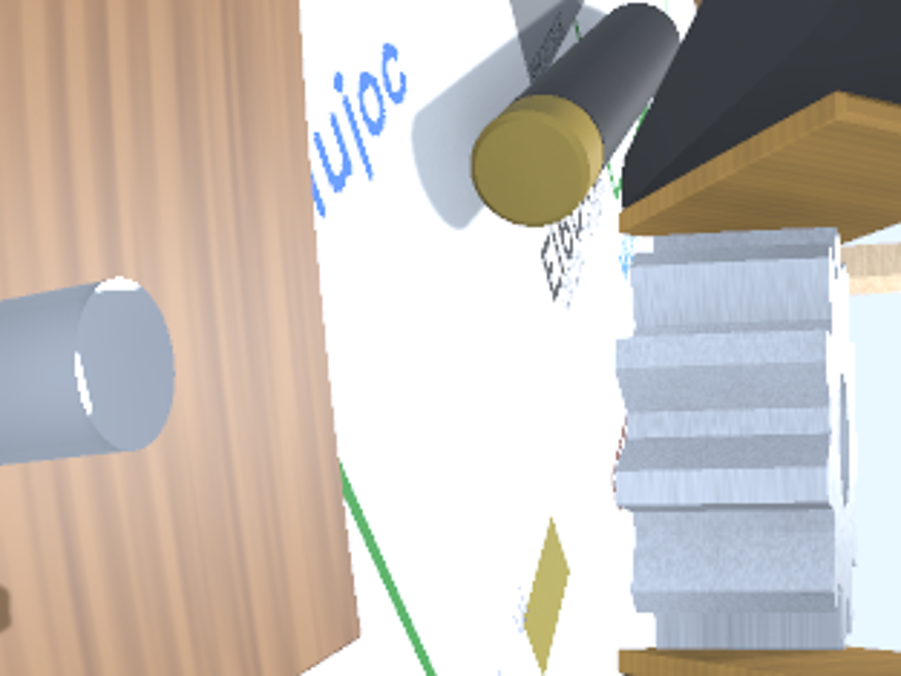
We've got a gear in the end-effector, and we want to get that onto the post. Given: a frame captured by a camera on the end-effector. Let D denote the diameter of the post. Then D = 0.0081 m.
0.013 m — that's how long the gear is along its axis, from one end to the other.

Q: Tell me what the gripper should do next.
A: Swing the gear's rear end 2.1° toward the top of the picture, pivoting on its leading end. Shift the gear 7.2 mm toward the top of the picture and 44.0 mm to the near side. Then guide it straight on.
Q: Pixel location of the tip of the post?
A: (127, 364)
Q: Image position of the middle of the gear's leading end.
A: (664, 443)
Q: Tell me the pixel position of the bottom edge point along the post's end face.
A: (134, 450)
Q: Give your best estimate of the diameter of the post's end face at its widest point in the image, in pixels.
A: 173 px
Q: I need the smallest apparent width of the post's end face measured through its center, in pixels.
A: 98 px
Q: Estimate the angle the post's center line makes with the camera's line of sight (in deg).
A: 54.6°
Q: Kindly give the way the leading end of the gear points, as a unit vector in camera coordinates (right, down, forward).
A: [-0.98, 0.01, 0.20]
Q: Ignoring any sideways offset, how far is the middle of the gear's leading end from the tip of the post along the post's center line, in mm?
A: 15.5 mm
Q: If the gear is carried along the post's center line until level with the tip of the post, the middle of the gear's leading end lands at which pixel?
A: (468, 456)
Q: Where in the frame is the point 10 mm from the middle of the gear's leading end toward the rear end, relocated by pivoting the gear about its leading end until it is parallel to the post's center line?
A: (798, 435)
